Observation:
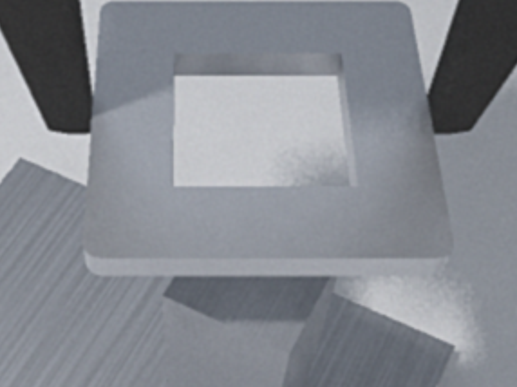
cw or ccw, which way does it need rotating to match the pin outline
cw
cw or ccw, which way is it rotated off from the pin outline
ccw
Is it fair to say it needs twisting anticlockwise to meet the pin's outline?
No
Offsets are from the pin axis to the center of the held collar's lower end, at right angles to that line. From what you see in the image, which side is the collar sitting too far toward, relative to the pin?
The left
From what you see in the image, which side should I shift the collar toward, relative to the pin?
The right
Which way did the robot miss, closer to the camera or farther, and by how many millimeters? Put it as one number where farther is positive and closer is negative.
+10 mm
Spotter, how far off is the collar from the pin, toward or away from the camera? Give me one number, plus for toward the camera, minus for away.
-10 mm
